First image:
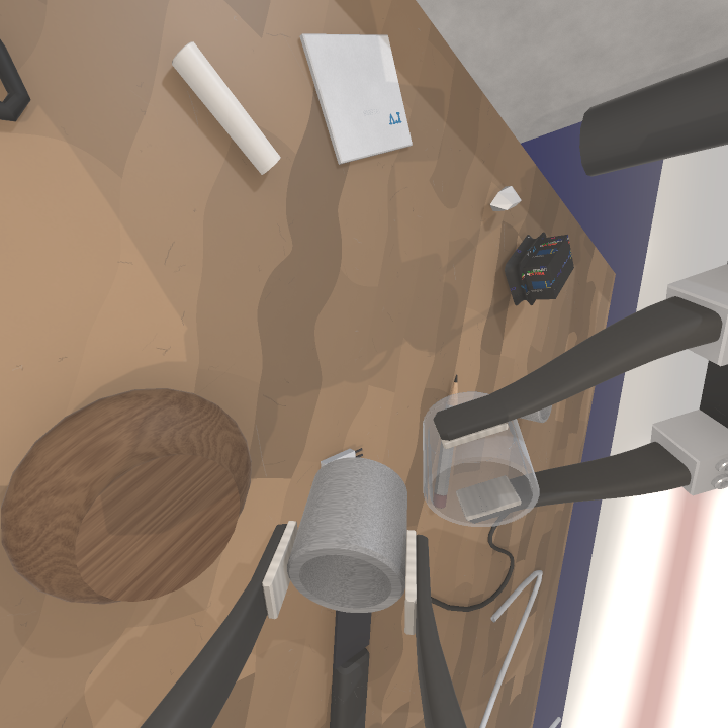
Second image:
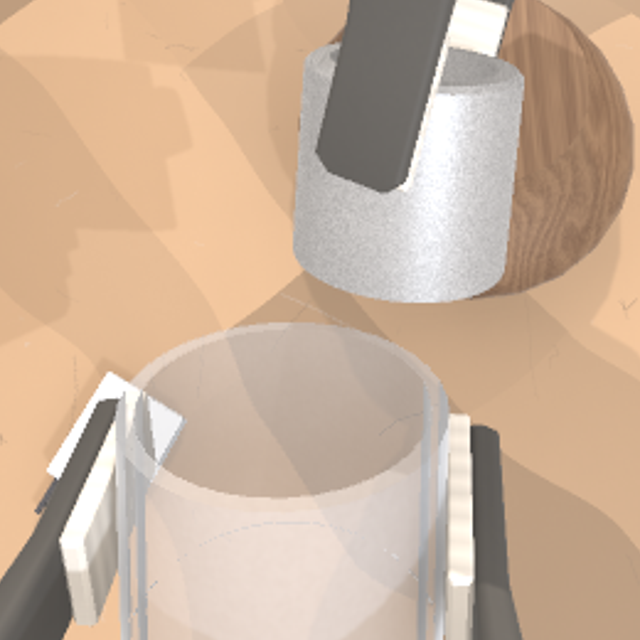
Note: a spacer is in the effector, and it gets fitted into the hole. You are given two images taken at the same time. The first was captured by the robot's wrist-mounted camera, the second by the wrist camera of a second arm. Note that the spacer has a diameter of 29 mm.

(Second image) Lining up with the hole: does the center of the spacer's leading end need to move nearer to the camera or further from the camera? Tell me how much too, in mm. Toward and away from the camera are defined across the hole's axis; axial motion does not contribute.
nearer, 33 mm
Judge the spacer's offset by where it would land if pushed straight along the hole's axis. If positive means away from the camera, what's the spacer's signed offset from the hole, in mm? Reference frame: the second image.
+33 mm
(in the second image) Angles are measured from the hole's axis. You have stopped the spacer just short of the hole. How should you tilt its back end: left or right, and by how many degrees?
Left, 3°
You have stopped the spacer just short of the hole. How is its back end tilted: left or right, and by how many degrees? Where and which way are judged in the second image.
Right, 3°
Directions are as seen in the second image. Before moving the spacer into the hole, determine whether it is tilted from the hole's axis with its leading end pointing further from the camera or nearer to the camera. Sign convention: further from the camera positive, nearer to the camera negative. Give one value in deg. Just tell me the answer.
2
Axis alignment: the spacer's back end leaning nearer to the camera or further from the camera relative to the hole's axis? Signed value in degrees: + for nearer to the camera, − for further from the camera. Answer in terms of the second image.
2
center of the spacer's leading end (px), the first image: [359, 492]
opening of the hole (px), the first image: [479, 494]
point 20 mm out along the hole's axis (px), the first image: [490, 564]
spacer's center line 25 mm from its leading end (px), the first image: [346, 575]
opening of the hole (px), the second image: [284, 399]
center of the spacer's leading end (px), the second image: [398, 251]
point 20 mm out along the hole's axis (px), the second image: [284, 206]
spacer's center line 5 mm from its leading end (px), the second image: [401, 217]
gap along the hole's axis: 2 mm
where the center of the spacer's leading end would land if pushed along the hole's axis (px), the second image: [397, 266]
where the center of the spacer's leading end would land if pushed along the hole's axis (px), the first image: [360, 486]
